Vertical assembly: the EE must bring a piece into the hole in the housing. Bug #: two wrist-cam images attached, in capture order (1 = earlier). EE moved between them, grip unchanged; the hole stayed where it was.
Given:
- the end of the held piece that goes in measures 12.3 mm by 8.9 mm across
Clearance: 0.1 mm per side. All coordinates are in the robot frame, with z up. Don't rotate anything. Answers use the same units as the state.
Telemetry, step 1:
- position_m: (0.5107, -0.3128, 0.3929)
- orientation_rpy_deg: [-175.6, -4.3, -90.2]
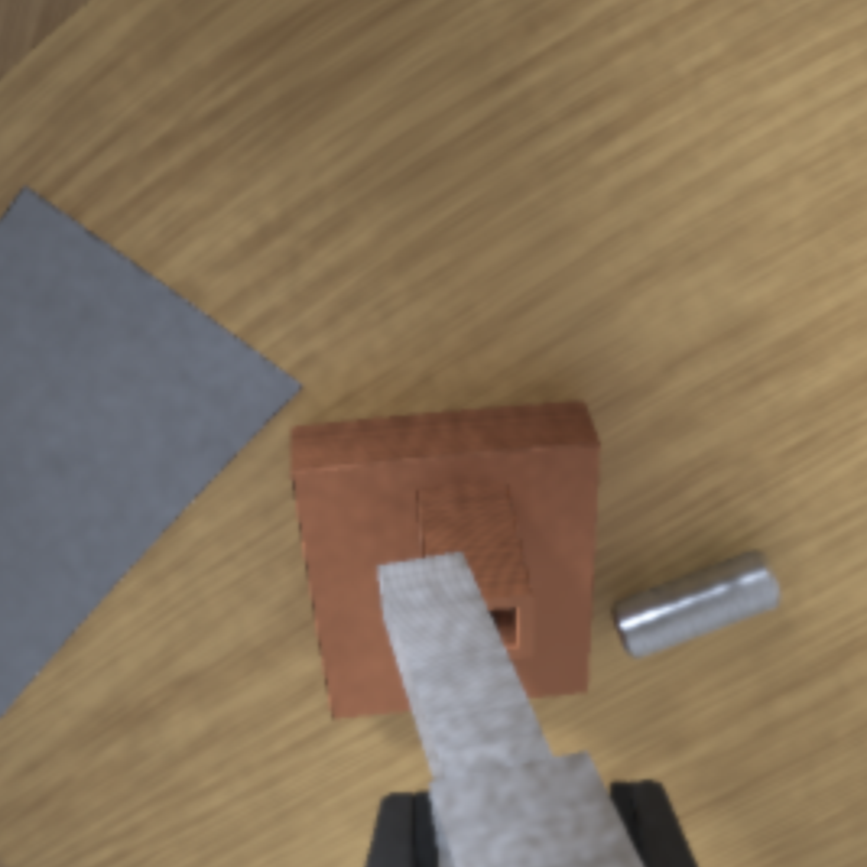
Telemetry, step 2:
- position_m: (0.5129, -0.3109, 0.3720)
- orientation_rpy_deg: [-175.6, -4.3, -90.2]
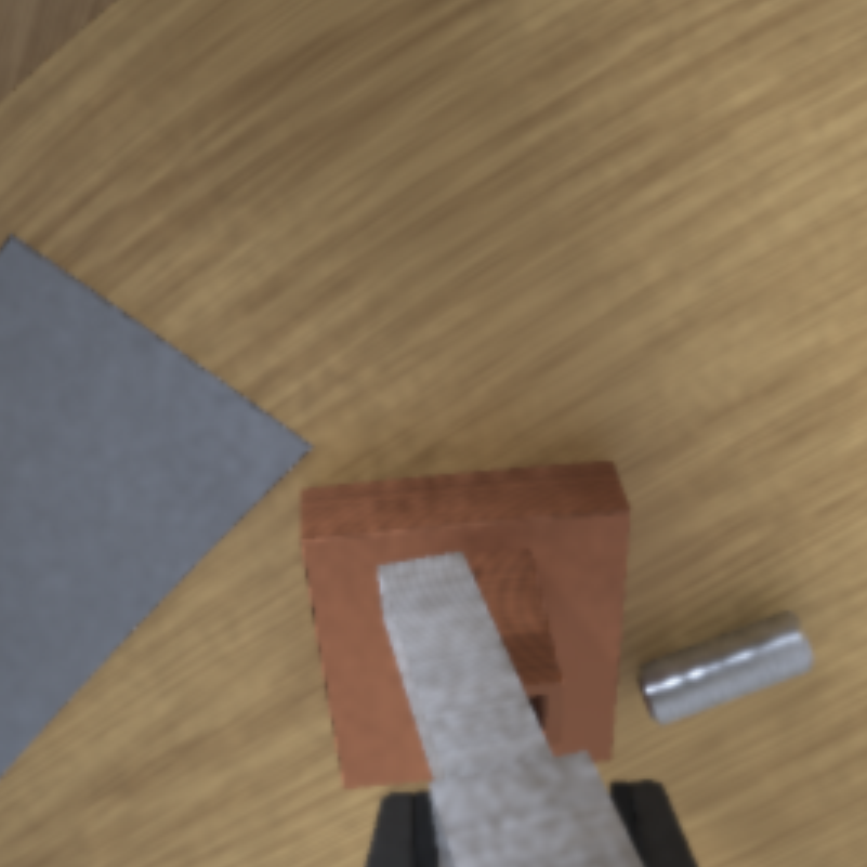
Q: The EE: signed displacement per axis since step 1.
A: (0.0022, 0.0019, -0.0209)
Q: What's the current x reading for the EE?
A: 0.5129 m
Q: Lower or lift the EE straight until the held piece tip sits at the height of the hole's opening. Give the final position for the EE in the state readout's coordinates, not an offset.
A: (0.5129, -0.3109, 0.3645)
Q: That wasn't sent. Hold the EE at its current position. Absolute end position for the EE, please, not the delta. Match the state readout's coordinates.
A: (0.5129, -0.3109, 0.3720)
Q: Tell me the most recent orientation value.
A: [-175.6, -4.3, -90.2]
